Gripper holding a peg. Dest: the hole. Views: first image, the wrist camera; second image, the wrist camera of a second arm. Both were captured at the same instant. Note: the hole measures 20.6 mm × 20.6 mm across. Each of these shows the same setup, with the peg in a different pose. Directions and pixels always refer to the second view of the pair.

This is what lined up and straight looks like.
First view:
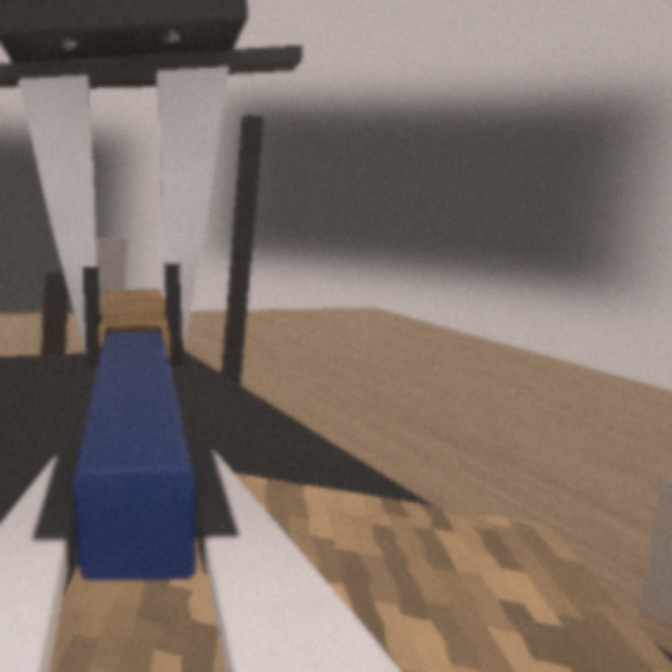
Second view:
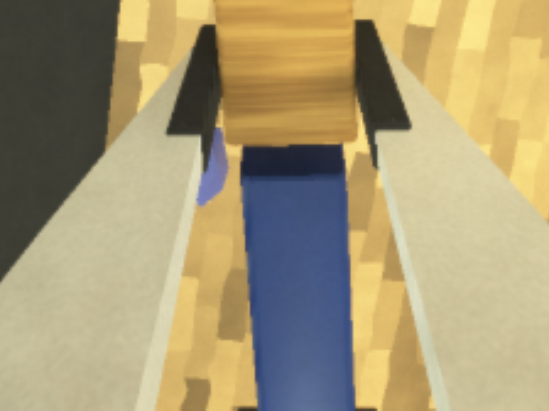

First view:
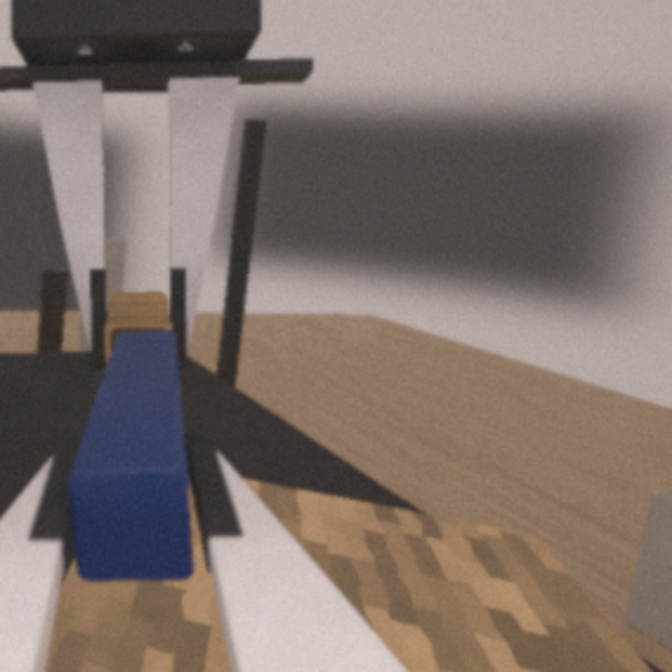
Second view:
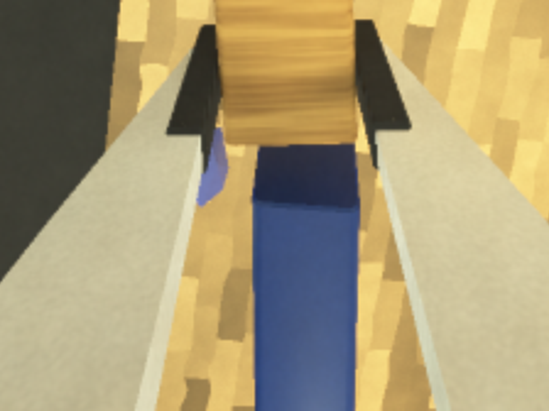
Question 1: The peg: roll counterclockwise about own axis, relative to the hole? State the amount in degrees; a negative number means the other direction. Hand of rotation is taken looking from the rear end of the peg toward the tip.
+3.6
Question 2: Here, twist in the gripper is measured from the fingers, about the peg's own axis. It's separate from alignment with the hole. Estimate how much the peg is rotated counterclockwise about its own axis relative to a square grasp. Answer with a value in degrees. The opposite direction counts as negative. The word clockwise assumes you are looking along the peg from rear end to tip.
+1.9
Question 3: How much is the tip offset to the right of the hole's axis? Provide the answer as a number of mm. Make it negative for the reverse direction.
+2.6
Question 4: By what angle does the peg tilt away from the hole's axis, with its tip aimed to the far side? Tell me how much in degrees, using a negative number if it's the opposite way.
-0.3
